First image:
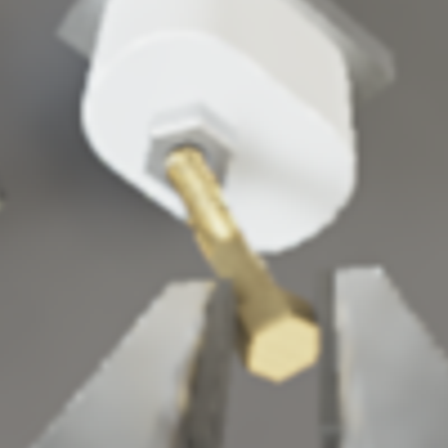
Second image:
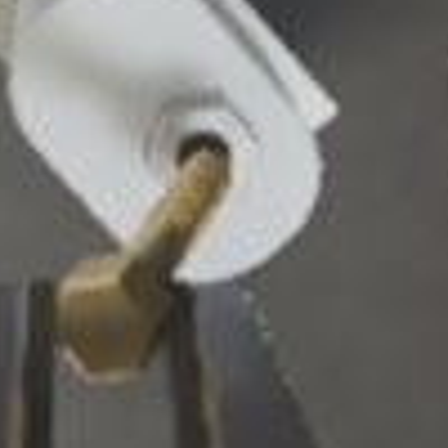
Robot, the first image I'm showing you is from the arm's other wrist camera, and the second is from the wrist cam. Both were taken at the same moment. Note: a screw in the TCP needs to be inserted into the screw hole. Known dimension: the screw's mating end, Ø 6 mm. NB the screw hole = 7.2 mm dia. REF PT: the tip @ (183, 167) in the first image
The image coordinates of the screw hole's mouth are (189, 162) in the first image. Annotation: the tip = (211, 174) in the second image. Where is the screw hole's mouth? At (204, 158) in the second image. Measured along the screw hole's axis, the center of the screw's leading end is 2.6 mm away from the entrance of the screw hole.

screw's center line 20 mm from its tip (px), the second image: (165, 239)
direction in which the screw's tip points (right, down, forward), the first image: [-0.29, -0.53, 0.80]
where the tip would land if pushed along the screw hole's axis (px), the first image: (184, 157)

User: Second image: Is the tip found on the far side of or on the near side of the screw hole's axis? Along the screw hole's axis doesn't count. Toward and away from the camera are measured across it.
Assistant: far side
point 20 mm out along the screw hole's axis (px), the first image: (180, 247)
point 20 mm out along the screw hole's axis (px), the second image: (225, 228)
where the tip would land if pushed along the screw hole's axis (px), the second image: (208, 165)

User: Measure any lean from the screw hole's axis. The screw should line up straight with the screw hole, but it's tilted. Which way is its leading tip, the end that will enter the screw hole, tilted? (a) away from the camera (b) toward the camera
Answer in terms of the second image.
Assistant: a

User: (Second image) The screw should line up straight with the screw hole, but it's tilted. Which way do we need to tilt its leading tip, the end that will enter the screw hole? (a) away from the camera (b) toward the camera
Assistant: b
